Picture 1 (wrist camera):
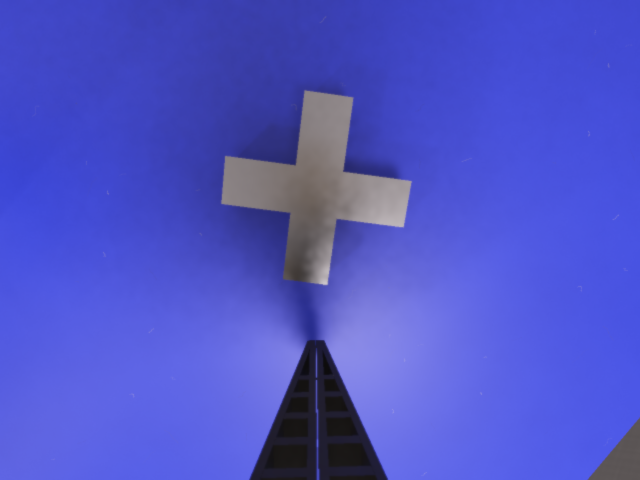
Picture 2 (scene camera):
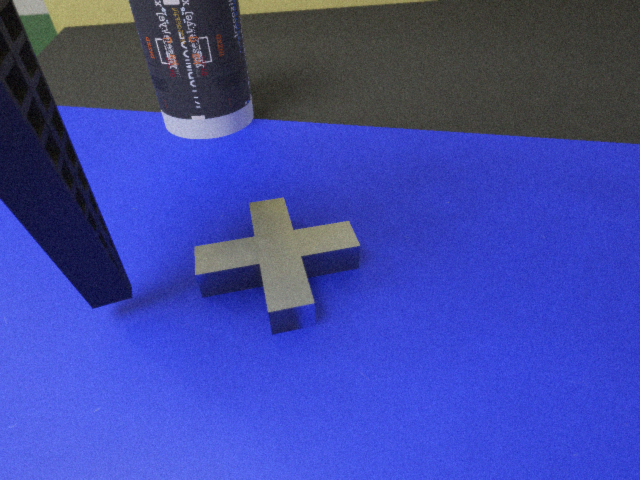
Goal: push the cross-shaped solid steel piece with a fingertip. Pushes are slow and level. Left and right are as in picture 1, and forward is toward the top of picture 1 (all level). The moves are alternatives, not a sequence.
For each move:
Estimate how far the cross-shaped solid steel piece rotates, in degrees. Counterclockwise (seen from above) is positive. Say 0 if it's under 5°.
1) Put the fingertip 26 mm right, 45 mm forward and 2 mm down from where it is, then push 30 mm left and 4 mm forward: -22
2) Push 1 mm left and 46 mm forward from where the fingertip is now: 0
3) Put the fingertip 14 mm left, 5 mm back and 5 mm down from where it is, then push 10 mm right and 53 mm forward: 0
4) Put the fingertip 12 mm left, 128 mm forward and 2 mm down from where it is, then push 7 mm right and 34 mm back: -9
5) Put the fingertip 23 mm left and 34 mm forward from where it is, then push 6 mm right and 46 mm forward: -29
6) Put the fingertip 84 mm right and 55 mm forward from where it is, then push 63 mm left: -7
